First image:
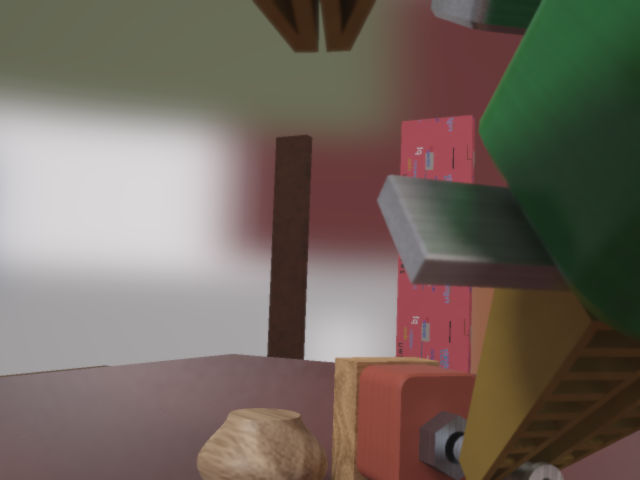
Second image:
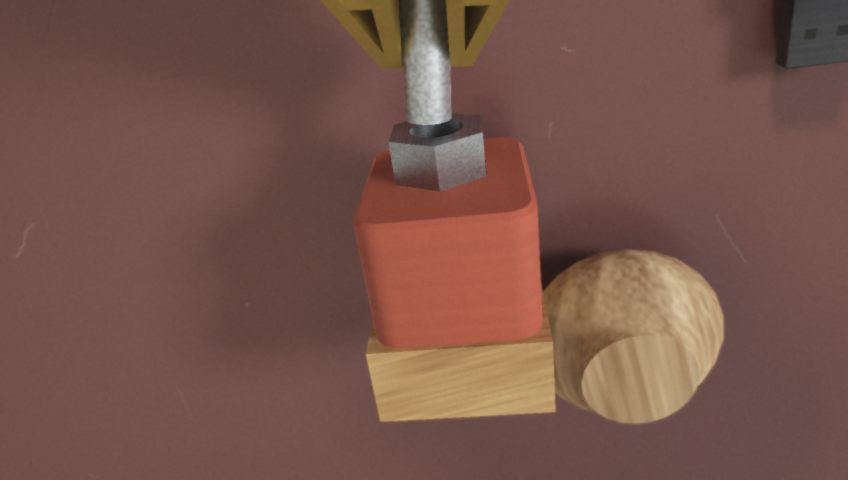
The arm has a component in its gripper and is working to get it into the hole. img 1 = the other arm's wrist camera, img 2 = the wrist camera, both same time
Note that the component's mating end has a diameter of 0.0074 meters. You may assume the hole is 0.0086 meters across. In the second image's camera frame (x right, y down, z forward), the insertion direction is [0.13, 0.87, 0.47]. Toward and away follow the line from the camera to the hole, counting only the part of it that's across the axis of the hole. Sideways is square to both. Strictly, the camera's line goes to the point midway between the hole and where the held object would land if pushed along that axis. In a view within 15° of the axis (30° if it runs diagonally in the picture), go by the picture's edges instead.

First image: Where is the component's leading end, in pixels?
(465, 449)
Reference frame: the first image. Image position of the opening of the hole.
(458, 447)
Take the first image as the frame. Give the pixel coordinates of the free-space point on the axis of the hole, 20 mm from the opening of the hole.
(510, 466)
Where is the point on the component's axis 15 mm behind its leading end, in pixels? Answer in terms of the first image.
(500, 465)
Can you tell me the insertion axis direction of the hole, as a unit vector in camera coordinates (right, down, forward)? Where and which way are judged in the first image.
[-0.43, 0.06, 0.90]
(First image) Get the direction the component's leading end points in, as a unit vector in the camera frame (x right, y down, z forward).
[-0.35, 0.02, 0.94]
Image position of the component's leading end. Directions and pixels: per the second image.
(428, 118)
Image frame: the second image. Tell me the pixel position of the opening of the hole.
(436, 128)
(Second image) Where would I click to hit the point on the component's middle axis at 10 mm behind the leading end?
(425, 53)
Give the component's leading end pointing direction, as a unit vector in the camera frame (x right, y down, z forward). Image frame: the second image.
[0.04, 0.90, 0.44]
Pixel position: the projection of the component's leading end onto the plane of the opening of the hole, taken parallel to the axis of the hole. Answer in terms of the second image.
(429, 128)
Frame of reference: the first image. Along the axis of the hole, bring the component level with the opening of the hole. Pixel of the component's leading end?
(461, 447)
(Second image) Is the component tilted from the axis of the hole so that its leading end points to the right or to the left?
Left
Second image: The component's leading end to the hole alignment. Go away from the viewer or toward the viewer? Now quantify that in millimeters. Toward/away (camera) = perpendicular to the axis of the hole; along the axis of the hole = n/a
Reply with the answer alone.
0.1 mm toward
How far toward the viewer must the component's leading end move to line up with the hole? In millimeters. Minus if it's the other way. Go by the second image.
0.1
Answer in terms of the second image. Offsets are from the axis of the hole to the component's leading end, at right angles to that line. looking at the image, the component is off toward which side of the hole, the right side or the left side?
the left side
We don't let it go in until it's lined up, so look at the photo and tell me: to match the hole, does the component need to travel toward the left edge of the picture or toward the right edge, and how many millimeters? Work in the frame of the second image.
Toward the right edge, 1.0 mm
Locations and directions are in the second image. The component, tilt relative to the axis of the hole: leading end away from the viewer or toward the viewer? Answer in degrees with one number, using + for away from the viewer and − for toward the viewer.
-2
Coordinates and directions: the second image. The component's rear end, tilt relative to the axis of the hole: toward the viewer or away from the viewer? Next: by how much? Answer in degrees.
2 degrees away
